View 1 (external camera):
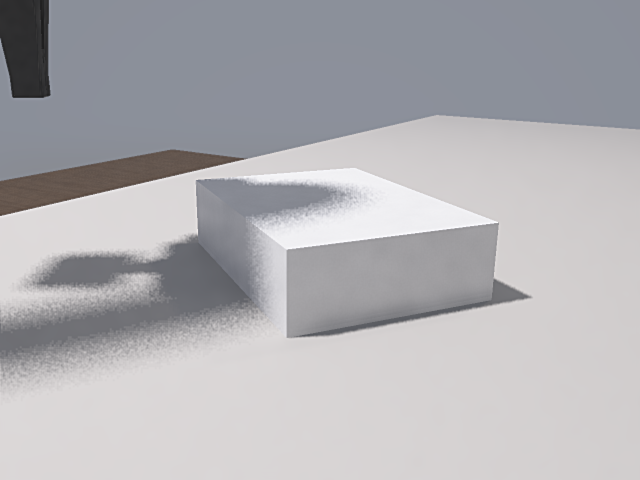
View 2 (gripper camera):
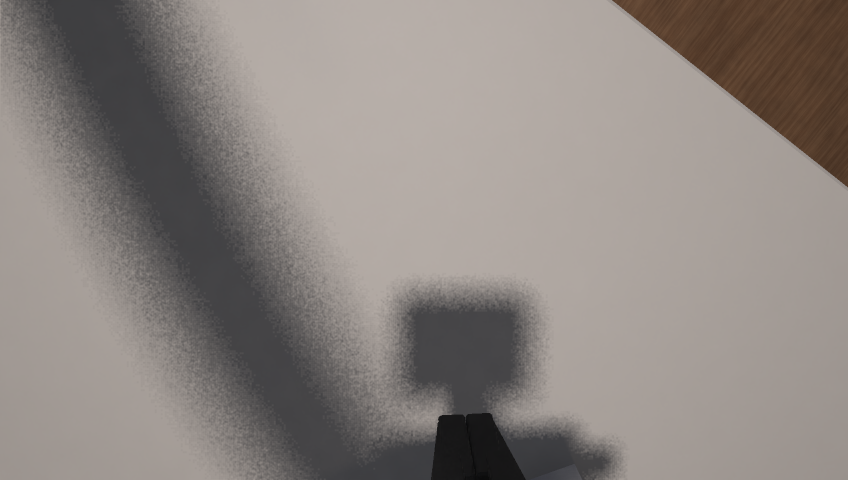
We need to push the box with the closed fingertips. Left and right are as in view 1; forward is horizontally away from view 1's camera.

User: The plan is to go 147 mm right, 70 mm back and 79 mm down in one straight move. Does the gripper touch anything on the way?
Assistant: Yes.
